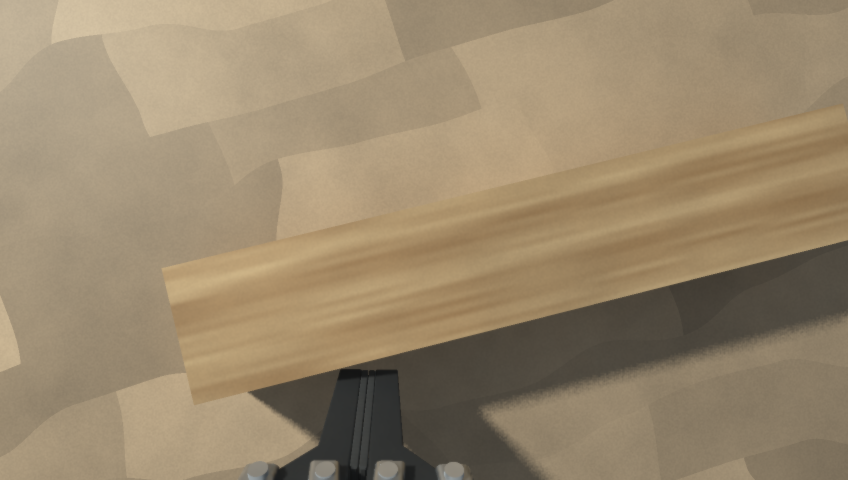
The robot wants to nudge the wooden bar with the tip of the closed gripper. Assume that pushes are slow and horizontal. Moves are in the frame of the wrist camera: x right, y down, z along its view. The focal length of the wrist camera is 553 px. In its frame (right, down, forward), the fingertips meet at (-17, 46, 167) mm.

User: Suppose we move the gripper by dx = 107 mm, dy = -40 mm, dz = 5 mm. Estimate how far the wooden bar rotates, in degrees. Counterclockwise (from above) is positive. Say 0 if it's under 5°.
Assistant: 0

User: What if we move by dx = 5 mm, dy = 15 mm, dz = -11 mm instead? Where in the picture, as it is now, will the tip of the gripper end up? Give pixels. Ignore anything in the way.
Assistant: (382, 457)

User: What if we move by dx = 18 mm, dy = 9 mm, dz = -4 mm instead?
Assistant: (430, 426)
